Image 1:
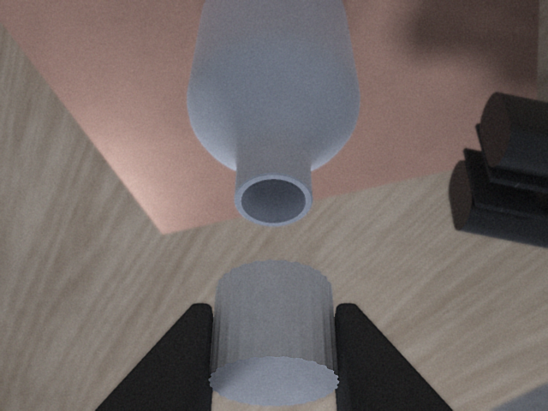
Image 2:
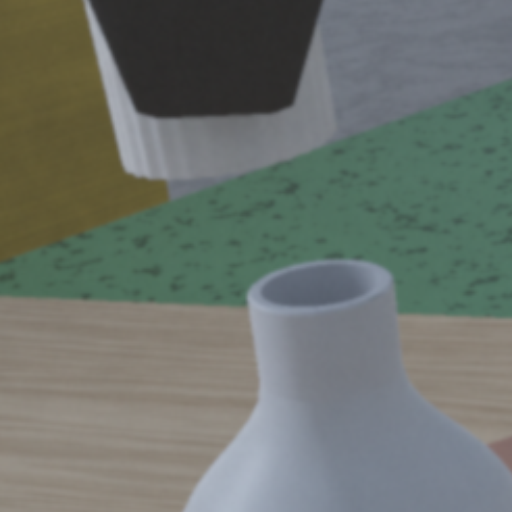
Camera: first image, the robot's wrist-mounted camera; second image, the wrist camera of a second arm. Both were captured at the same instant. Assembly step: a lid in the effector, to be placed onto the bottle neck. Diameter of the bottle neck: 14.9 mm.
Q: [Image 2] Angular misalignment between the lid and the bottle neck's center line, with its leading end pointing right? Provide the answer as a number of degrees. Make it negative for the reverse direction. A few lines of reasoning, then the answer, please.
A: Leading end at [230, 144]
10 mm back along its center line: [209, 41]
If it were straight, that would be at [214, 40]
The difference has a component of 5.5 px left
At about 10.74 px/mm, that's 5.5 / 10.74 = 0.5 mm
Its tail end leans asin(0.5 / 10) = 3° that way, so its leading end points right
=> 3
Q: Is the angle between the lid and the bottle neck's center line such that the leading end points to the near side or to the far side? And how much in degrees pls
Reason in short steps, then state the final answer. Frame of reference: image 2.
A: If it were straight, the lid would be seen about 75° from end-on
It's seen about 76° from end-on
Its tail end leans 76 - 75 = 1° to the far side, so its leading end points to the near side
=> near side, 1°
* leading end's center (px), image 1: [274, 291]
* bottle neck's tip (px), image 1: [273, 202]
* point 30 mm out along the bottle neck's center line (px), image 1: [273, 348]
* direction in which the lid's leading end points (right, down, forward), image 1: [0.00, -0.77, 0.64]
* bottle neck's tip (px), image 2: [320, 284]
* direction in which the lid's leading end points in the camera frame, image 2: [0.14, 0.90, 0.42]
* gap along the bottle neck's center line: 15.5 mm
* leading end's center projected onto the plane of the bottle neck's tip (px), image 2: [252, 294]
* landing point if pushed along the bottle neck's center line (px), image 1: [274, 225]
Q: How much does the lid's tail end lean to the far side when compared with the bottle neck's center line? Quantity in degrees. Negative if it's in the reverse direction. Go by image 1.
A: 3
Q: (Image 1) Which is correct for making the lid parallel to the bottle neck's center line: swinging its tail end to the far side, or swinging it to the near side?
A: near side
